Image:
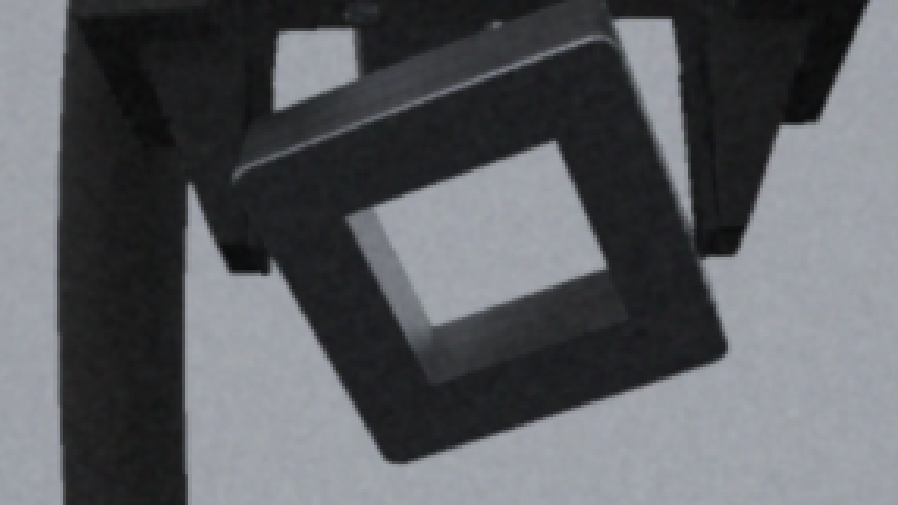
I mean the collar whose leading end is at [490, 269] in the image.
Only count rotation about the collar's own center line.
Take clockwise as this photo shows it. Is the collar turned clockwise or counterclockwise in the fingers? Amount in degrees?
Counterclockwise, 20°
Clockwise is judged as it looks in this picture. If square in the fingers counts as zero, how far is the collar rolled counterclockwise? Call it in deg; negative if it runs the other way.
+20
